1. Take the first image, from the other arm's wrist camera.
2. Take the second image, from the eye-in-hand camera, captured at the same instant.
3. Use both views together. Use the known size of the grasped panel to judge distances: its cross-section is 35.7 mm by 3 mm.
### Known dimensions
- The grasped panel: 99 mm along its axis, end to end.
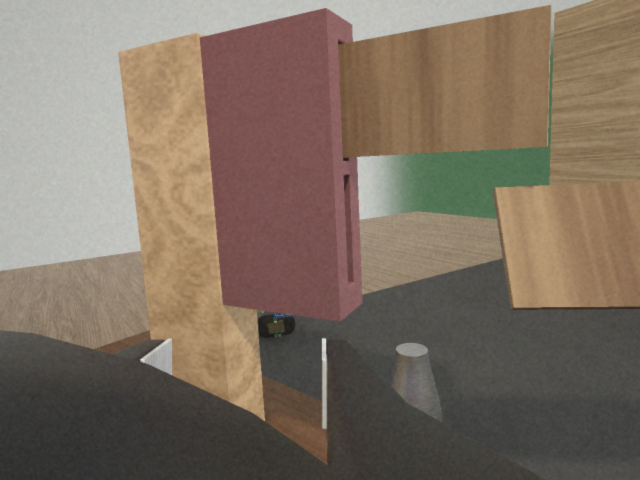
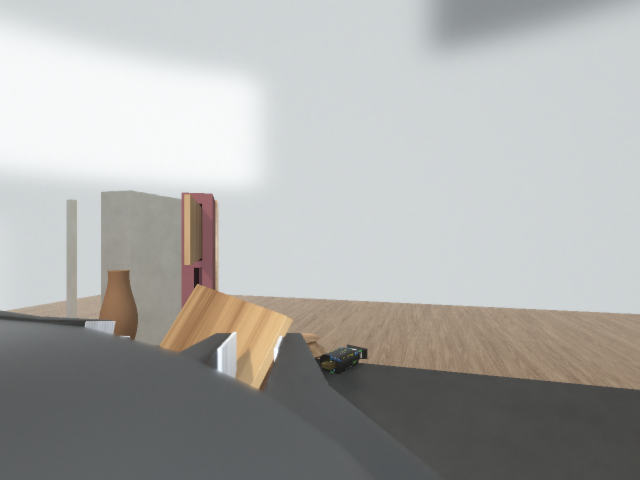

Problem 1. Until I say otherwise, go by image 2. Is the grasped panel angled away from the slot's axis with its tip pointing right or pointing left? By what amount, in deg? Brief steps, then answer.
Tip at (181, 314)
50 mm back along its center line: (210, 335)
If it were straight, that would be at (164, 341)
The difference has a component of 46.0 px right
At about 2.65 px/mm, that's 46.0 / 2.65 = 17.4 mm
Its rear end leans asin(17.4 / 50) = 20° that way, so its tip points left
Answer: Left, 20°

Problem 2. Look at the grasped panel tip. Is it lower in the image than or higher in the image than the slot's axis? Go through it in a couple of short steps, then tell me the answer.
Tip at (181, 314), slot at (197, 296)
Gap along the axis ≈ 48.8 mm
Pushed straight in, it lands at (191, 299)
Its miss has a component of 3.3 px down in the image
Scale that way ≈ 1.5 px/mm
Offset = 3.3 / 1.5 = 2.2 mm
Answer: Lower

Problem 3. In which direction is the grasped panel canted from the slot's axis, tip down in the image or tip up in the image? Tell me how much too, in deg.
0°

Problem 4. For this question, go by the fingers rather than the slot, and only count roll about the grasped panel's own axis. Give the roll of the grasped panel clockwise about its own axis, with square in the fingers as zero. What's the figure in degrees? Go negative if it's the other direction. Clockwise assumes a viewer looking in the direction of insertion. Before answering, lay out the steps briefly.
Across its tip, its midline runs from (162, 346) to (199, 284)
Square in the fingers, that would run from (181, 348) to (181, 281)
So it's rolled about 32° clockwise
Answer: 32

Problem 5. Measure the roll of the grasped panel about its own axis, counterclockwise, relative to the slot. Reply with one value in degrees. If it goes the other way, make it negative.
-32

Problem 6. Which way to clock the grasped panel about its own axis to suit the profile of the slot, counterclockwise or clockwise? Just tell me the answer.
Counterclockwise
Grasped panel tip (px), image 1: (502, 245)
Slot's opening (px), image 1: (349, 230)
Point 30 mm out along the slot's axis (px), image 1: (438, 233)
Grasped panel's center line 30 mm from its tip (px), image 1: (616, 243)
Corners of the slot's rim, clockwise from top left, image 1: (344, 175), (350, 174), (354, 282), (348, 286)
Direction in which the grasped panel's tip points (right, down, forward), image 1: [-0.99, 0.03, 0.13]
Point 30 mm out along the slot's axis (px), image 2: (193, 304)
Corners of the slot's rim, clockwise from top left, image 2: (193, 267), (202, 267), (202, 324), (193, 324)
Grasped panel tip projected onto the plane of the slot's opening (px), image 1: (345, 239)
